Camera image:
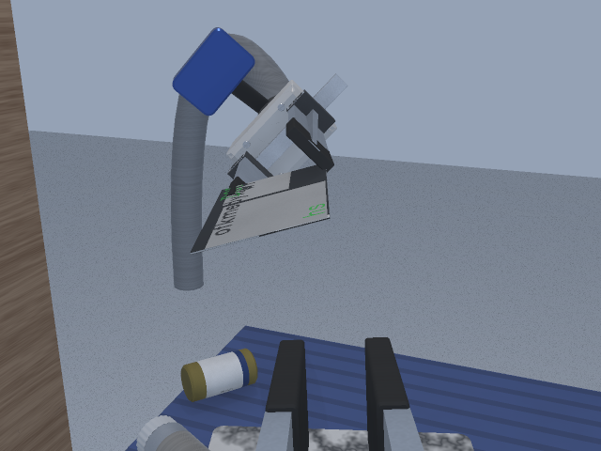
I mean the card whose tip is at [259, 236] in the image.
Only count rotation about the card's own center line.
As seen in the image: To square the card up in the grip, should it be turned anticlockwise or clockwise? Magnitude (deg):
Anticlockwise, 31 degrees

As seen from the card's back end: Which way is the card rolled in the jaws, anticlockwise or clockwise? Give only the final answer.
Anticlockwise

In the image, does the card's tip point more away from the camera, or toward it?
Toward

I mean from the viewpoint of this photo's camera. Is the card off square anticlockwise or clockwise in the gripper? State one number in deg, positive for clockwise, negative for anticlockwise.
31
